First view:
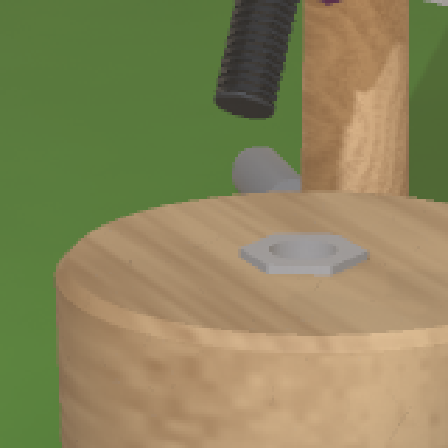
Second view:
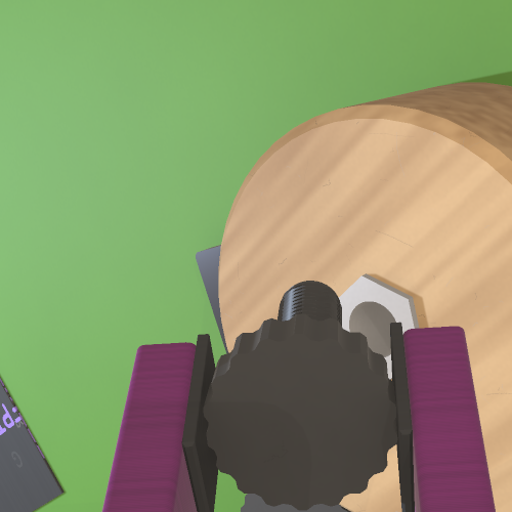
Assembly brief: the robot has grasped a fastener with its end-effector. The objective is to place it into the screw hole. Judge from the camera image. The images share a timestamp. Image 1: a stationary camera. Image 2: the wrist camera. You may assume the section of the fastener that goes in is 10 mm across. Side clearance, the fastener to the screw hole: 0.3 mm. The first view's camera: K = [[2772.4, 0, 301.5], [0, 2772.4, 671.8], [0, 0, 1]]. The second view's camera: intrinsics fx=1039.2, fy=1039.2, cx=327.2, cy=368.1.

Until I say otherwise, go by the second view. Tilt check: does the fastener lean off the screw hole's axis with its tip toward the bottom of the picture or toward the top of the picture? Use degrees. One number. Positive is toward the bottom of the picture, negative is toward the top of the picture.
-18.5
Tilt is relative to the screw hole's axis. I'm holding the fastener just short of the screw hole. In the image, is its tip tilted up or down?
Up
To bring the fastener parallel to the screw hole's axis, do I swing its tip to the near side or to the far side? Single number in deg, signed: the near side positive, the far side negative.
29.8
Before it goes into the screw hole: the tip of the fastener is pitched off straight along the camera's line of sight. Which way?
Away from the lens
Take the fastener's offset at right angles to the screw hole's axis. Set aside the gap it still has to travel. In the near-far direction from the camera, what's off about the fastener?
It's too near the camera.
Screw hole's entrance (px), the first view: (303, 249)
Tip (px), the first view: (243, 107)
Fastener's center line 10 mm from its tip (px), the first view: (256, 46)
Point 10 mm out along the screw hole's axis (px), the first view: (303, 186)
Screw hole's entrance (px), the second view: (373, 330)
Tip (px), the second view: (311, 308)
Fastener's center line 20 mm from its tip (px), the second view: (306, 358)
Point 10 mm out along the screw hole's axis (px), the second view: (341, 347)
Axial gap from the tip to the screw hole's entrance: 21.0 mm
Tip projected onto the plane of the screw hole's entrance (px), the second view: (382, 275)
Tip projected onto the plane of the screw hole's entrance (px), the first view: (244, 240)
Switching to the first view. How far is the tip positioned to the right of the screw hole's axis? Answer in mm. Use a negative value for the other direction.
-9.2
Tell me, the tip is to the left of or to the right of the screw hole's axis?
Left
